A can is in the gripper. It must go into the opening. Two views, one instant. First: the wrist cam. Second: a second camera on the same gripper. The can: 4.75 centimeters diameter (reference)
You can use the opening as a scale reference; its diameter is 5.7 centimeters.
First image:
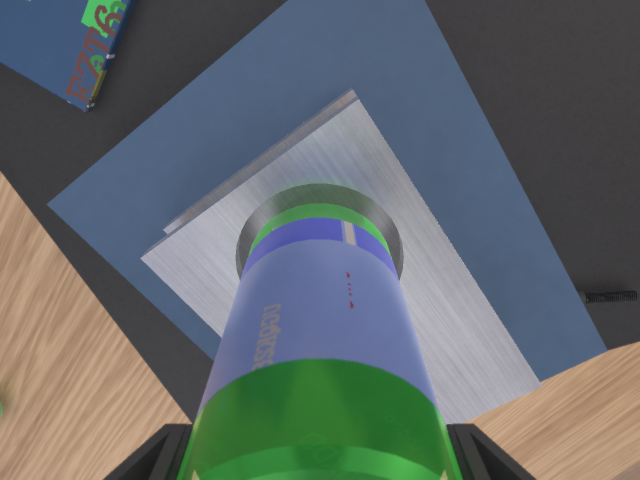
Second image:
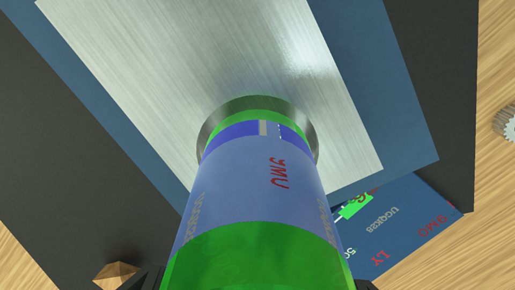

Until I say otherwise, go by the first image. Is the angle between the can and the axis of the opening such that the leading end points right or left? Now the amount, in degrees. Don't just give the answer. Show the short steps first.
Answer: Leading end at (319,267)
50 mm back along its center line: (319,374)
If it were straight, that would be at (319,374)
The difference has a component of 0.0 px left
At about 4.35 px/mm, that's 0.0 / 4.35 = 0.0 mm
Its tail end leans asin(0.0 / 50) = 0° that way
Answer: 0 deg
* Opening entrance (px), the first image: (319,263)
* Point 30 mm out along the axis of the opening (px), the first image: (319,316)
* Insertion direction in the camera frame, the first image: [0.00, -0.45, 0.89]
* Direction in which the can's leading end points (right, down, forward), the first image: [0.00, -0.45, 0.89]
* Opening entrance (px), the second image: (257,154)
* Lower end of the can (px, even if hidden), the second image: (257,156)
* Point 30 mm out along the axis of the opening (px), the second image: (257,191)
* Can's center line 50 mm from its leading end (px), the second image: (257,233)
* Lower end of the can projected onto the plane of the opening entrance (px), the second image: (257,154)
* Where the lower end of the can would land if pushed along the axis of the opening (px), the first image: (319,263)

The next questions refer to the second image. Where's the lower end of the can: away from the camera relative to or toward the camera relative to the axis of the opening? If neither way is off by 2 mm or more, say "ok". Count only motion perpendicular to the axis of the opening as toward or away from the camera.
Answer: ok

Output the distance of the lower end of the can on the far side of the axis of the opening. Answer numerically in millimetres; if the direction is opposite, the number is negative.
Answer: 0.0
